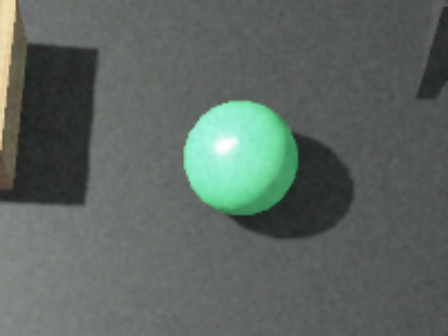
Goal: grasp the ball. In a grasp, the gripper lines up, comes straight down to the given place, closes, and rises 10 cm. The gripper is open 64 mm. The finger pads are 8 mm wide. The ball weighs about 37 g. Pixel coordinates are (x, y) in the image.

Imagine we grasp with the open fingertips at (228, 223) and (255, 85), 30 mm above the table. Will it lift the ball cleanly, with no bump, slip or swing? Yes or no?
Yes
